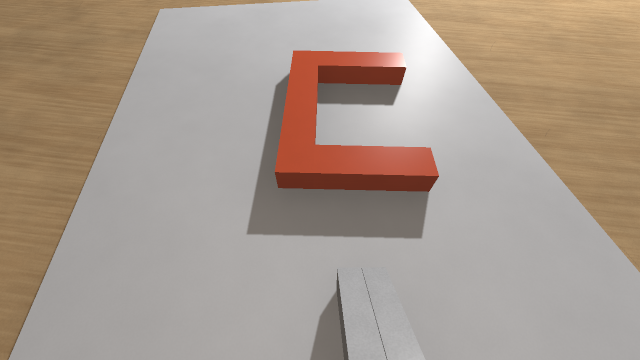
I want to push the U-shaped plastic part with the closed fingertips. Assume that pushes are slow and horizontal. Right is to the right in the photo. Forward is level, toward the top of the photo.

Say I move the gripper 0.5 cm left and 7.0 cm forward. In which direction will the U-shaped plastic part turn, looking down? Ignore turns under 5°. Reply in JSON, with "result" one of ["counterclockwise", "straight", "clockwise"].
{"result": "straight"}
